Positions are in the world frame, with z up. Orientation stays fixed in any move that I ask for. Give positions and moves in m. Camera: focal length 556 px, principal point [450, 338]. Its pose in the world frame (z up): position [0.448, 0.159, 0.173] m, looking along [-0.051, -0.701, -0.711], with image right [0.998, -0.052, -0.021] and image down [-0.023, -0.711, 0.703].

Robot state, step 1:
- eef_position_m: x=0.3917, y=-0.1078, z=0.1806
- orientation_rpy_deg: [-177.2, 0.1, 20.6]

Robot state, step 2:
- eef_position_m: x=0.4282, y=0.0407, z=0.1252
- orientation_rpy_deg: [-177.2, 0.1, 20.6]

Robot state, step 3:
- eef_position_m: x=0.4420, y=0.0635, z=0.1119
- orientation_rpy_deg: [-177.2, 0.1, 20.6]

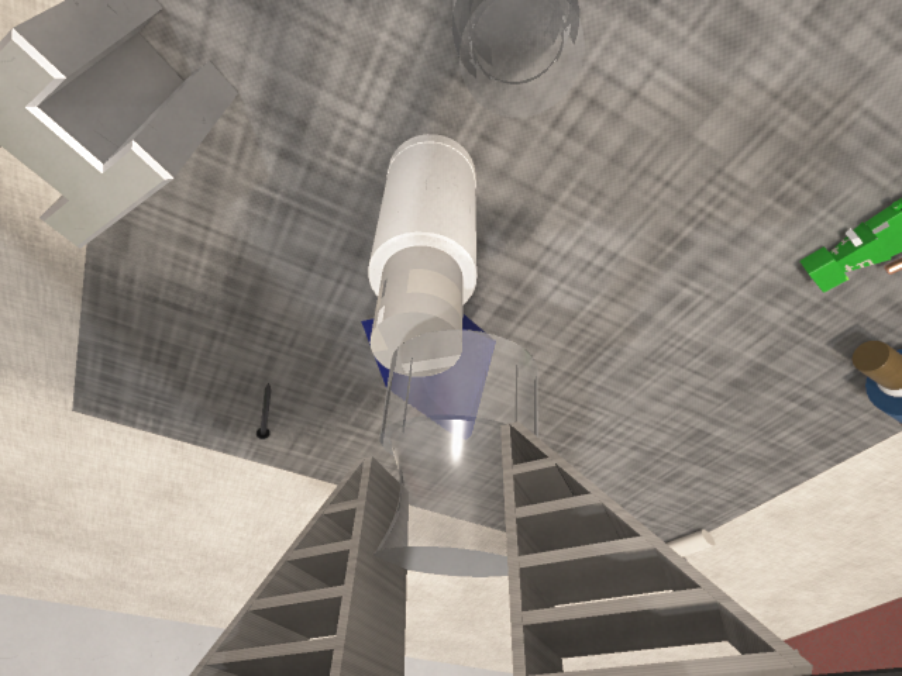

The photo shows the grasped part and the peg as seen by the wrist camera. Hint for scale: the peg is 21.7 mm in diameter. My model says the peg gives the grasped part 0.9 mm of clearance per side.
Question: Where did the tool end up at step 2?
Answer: x=0.4282, y=0.0407, z=0.1252
